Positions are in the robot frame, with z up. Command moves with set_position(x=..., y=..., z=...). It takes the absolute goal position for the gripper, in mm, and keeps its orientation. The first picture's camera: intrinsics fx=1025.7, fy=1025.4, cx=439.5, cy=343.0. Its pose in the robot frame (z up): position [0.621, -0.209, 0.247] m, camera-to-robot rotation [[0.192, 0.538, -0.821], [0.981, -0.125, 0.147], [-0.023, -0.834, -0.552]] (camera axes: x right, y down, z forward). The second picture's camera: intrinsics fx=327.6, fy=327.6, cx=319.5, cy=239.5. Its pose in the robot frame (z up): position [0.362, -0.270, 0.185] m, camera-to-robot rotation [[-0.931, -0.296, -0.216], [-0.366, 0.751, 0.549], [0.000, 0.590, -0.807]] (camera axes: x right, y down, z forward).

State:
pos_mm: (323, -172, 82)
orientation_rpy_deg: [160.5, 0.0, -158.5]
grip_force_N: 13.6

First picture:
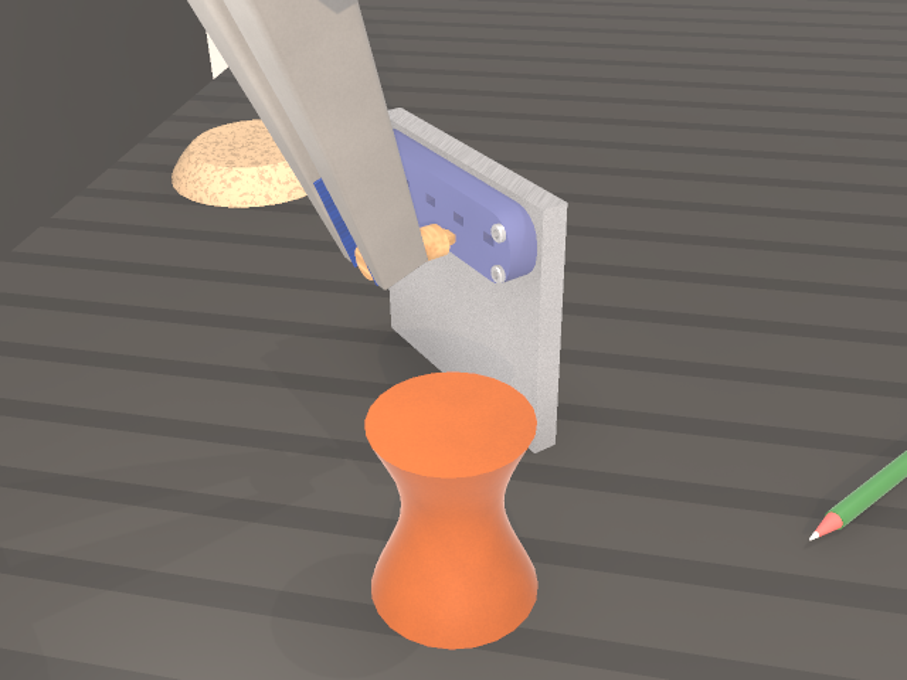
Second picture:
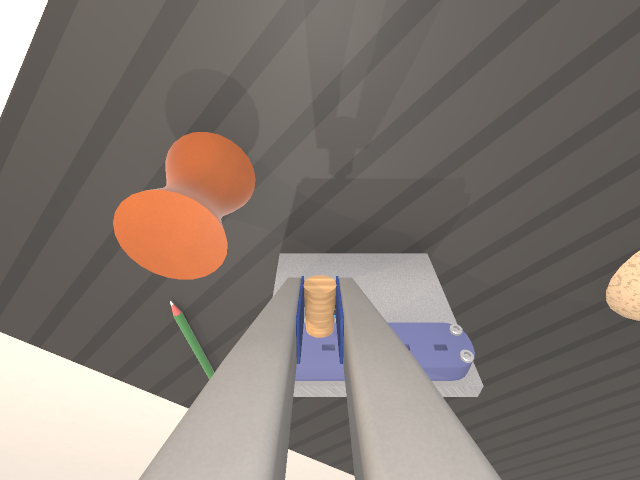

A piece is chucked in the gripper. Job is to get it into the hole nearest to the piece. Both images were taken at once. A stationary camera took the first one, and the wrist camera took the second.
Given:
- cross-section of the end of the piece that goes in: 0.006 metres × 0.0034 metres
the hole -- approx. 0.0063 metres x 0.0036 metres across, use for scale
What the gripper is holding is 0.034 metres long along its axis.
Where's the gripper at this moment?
(323, -172, 82)
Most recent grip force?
13.6 N
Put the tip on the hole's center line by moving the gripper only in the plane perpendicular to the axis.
set_position(x=319, y=-174, z=85)
